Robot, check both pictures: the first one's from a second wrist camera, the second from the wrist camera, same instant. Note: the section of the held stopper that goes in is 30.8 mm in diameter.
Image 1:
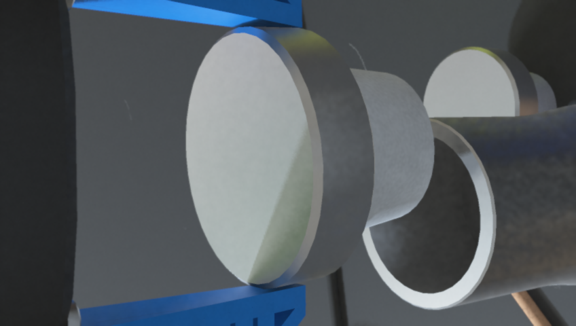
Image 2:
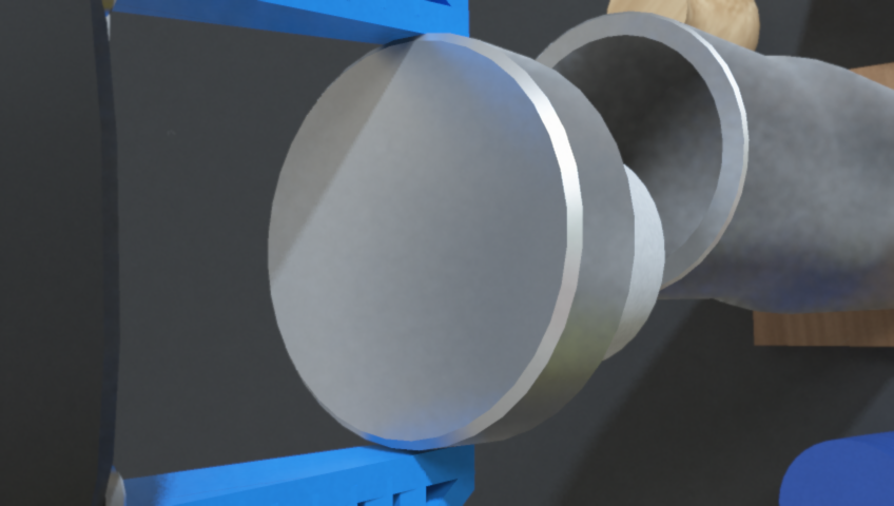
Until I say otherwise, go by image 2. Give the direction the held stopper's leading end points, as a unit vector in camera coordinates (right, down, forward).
[0.64, 0.06, 0.77]

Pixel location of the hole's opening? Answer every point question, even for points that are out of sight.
(610, 155)

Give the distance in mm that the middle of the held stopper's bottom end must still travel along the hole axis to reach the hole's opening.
10 mm

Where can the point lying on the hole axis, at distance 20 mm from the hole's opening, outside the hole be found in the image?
(521, 139)

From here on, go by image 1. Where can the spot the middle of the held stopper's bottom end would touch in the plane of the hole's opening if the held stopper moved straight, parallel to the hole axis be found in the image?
(418, 144)

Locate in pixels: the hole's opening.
(418, 213)

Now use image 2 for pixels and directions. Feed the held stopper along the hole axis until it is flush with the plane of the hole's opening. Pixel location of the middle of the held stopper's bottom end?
(605, 258)

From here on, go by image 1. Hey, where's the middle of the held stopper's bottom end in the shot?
(381, 146)

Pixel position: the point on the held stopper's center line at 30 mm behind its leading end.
(243, 159)

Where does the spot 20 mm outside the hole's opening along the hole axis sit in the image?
(337, 222)

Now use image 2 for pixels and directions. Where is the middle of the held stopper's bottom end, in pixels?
(565, 257)

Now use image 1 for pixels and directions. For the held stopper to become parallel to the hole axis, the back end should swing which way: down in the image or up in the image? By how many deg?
up, 2°
